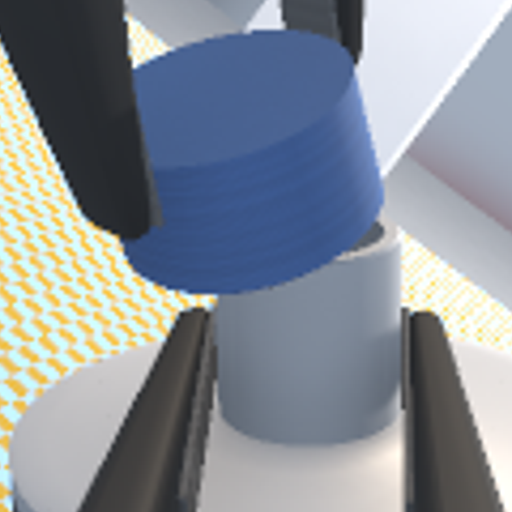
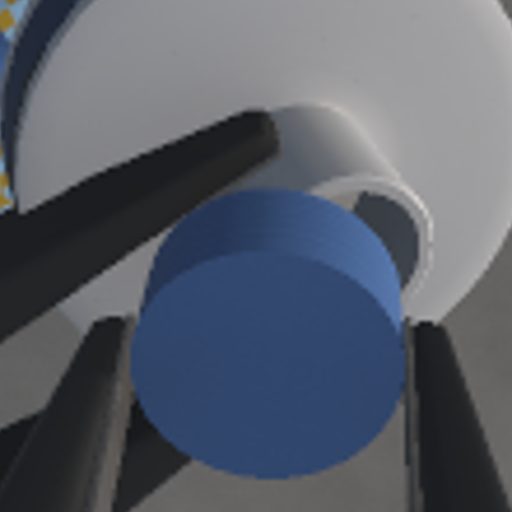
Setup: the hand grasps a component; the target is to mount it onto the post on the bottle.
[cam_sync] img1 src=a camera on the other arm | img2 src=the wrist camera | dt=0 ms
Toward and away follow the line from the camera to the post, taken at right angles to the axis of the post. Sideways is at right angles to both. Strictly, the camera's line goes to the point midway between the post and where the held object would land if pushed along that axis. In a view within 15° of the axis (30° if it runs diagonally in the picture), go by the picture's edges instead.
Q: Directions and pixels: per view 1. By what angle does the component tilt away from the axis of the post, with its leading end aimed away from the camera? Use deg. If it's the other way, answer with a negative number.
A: +13

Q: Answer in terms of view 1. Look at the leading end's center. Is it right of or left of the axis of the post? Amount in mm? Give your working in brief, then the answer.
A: Leading end at [253, 217], post at [307, 230]
Gap along the axis ≈ 4.0 mm
Pushed straight on, it lands at [254, 257]
Its miss has a component of 54.0 px left
Scale that way ≈ 10.27 px/mm
Offset = 54.0 / 10.27 = 5.3 mm
So: 5.3 mm left

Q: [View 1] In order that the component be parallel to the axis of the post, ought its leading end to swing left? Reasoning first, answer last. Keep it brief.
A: Leading end at [253, 217]
10 mm back along its center line: [227, 127]
If it were straight, that would be at [251, 116]
The difference has a component of 23.6 px left
At about 10.85 px/mm, that's 23.6 / 10.85 = 2.2 mm
Its rear end leans asin(2.2 / 10) = 13° that way, so its leading end points right
So: yes

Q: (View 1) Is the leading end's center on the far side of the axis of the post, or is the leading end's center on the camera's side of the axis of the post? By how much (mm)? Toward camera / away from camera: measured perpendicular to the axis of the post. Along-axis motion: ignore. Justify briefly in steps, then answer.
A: View 1: leading end at [253, 217], post at [307, 230]
View 2: leading end at [273, 299], post at [349, 258]
Let g be the gap along the axis, d the offset away from view 1's camera, and s the offset to the right in view 1
s ≈ -5.3 mm
In view 1 it looks 1.3 mm out along the axis: 0.95 g + 0.33 d + 0.01 s = 1.3
In view 2 it looks -8.6 mm across the axis (right is positive): 0.98 d + 0.2 s = -8.6
Solving: g = 4.1 mm, d = -7.7 mm
So: 7.7 mm to the camera's side
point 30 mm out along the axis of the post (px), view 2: [456, 411]
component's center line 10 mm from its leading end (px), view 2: [268, 350]
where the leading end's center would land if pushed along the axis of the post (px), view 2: [263, 280]
